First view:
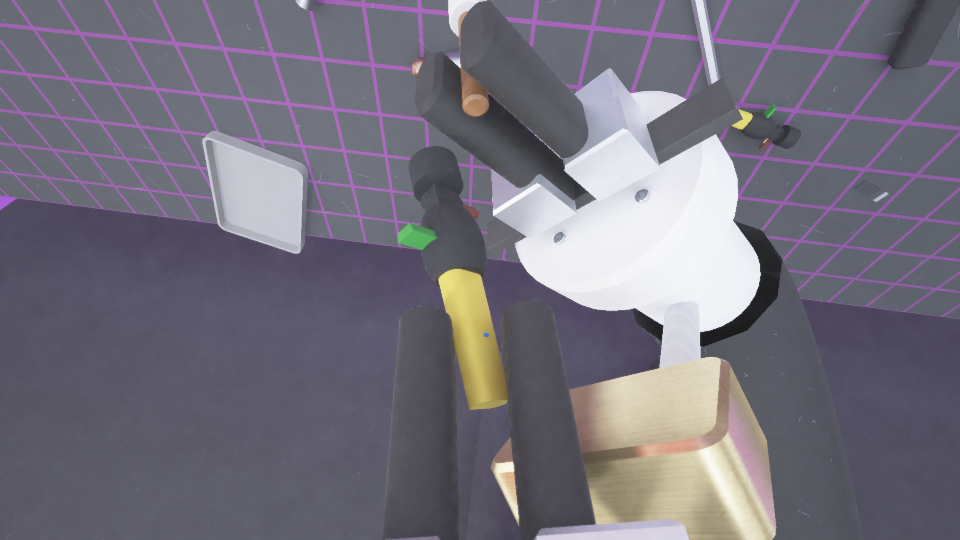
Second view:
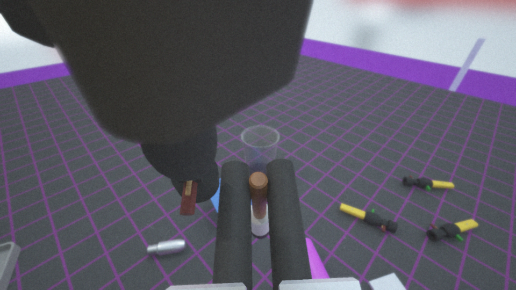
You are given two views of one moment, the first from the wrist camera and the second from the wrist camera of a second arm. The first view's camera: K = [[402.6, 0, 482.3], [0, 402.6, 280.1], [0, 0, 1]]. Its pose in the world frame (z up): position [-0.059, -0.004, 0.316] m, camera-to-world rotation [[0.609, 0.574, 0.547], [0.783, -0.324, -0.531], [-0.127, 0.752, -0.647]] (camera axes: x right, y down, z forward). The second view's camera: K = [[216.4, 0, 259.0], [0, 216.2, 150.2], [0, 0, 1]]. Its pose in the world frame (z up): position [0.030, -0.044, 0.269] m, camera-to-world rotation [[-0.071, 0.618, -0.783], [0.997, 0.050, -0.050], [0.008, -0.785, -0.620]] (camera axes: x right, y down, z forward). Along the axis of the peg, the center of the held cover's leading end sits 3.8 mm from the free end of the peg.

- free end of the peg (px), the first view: (475, 107)
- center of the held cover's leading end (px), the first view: (432, 164)
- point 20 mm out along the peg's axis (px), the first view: (480, 163)
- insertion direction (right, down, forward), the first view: [-0.06, -0.89, 0.45]
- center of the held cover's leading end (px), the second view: (198, 182)
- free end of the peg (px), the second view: (258, 179)
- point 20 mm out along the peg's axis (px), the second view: (257, 149)
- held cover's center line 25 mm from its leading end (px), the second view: (186, 150)
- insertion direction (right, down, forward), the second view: [0.01, 0.56, 0.83]
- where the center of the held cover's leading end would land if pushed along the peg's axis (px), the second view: (201, 187)
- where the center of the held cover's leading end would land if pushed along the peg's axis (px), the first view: (432, 154)

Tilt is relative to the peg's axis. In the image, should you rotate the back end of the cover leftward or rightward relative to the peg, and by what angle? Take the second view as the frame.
Leftward, 5.2°

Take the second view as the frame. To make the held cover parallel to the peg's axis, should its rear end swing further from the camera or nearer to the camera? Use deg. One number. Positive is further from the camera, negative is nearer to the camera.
+8.5

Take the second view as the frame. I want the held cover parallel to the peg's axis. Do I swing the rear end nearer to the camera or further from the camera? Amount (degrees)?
further, 8.5 deg

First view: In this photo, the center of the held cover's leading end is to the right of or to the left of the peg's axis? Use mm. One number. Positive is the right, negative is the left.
-13.0

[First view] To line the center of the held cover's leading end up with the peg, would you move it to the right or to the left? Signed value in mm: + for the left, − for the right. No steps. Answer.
-13.0
